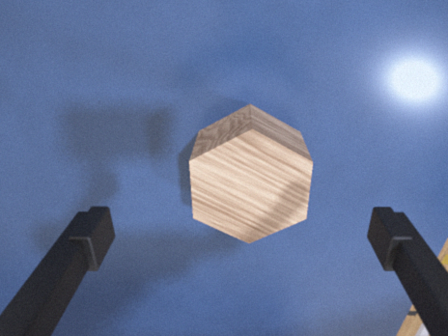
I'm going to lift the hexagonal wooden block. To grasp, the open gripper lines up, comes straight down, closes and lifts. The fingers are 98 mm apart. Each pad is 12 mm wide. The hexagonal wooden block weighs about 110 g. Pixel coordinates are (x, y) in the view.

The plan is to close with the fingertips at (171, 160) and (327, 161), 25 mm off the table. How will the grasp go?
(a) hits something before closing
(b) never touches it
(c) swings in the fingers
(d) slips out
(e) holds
e
